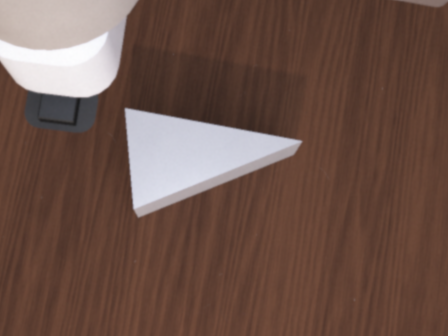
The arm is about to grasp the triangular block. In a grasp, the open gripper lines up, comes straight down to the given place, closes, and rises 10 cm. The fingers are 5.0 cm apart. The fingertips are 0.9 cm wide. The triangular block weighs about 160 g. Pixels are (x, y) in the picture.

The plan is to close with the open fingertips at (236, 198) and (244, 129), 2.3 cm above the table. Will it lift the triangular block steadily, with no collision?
Yes.
